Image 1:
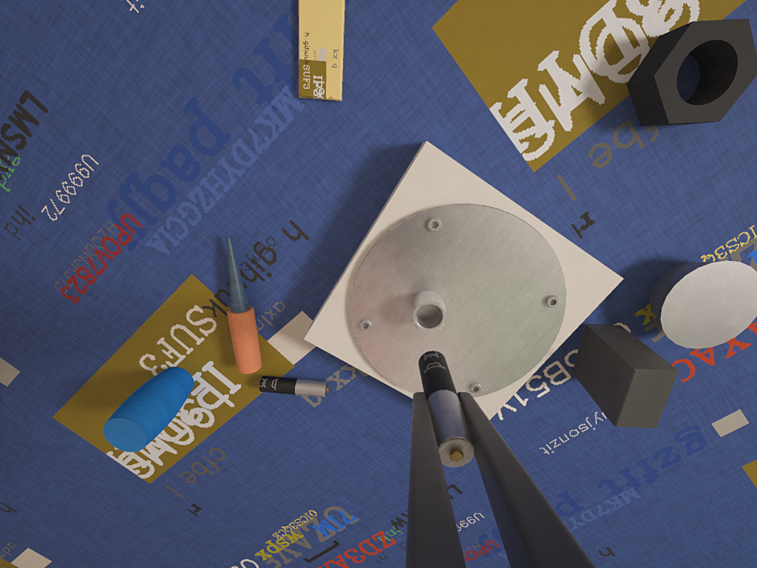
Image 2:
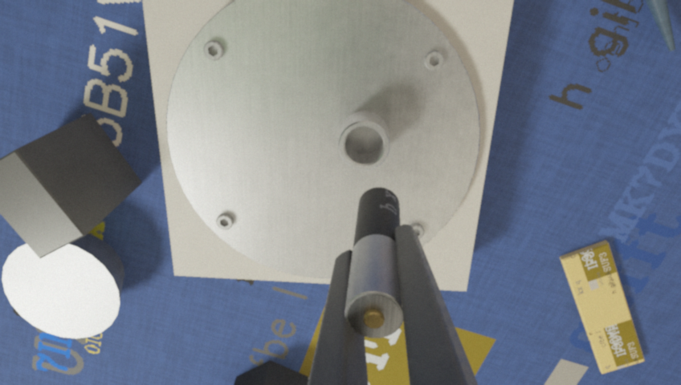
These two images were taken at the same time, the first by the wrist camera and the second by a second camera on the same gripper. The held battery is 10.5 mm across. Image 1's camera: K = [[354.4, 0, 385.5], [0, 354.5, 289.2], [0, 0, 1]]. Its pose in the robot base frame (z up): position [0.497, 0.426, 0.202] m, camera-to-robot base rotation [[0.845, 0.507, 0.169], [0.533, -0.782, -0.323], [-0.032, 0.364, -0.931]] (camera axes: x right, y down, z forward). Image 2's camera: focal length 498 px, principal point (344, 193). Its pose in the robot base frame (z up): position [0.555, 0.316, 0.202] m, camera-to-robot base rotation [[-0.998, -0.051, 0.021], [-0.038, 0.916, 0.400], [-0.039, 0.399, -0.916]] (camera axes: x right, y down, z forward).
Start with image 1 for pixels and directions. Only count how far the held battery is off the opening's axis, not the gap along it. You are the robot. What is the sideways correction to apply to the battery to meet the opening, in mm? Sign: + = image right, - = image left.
+2.3 mm
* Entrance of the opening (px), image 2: (364, 146)
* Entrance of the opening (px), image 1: (429, 317)
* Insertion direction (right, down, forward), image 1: [0.03, -0.36, 0.93]
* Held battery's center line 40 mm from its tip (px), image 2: (374, 302)
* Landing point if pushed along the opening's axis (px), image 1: (423, 312)
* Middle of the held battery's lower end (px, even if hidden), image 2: (379, 205)
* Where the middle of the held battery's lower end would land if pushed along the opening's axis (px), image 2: (375, 149)
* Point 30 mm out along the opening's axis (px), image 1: (435, 348)
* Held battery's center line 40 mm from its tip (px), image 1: (452, 441)
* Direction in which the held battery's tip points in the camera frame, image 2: [0.08, -0.43, 0.90]
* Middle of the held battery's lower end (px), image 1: (432, 362)

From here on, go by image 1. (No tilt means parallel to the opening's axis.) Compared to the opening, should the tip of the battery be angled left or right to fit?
Right.

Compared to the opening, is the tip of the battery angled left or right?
Left.

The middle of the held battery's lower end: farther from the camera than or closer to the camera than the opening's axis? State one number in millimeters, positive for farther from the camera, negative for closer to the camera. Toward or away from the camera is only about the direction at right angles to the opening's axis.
-3.4
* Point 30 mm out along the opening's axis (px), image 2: (363, 179)

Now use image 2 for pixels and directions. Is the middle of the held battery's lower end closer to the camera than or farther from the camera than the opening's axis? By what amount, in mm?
Farther, 1.1 mm

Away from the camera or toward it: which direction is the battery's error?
Away from the camera.
